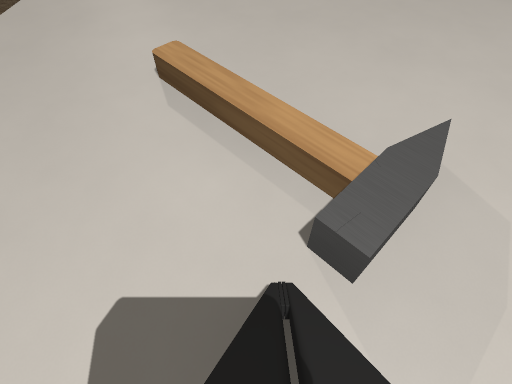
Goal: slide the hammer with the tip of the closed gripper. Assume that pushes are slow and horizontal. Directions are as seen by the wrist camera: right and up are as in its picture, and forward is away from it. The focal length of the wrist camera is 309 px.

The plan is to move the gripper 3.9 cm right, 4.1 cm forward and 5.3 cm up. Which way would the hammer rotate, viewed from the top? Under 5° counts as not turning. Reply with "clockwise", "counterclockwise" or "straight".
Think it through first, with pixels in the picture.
The push goes from [281, 287] to [347, 165].
In the picture, it goes mostly up.
The center of mass is at [366, 185]. Projected to the push's height, it's at [362, 193].
The push's line passes left of the center of mass.
Pushing up, left of the center of mass, turns it clockwise.
Answer: clockwise

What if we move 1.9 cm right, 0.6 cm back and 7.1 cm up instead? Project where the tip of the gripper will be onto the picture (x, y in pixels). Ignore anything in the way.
[332, 110]

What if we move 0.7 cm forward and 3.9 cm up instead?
[280, 192]
